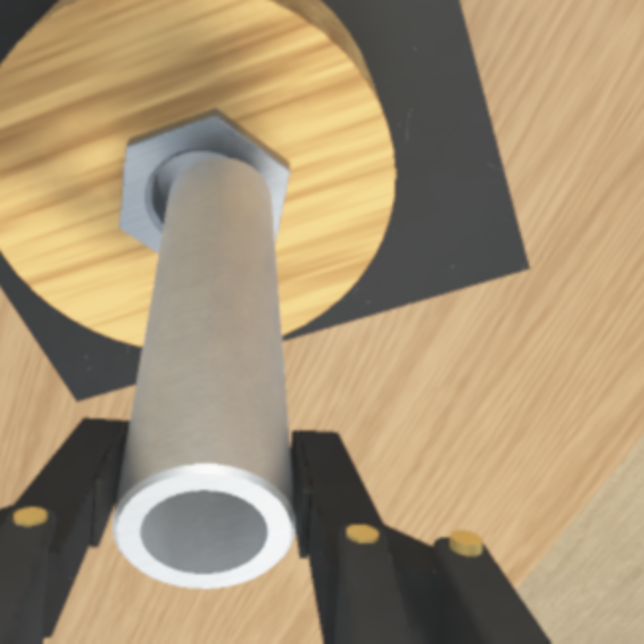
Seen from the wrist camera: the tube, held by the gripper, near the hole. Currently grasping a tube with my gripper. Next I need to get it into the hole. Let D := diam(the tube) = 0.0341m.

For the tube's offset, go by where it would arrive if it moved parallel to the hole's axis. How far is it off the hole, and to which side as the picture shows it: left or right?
6.0 mm to the right

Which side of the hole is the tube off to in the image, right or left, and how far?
Right, 6.0 mm

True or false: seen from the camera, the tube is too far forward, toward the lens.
True

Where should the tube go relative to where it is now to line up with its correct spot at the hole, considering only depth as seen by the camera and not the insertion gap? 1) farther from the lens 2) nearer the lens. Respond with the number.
1

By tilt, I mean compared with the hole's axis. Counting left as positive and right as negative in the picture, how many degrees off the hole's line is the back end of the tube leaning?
-2°
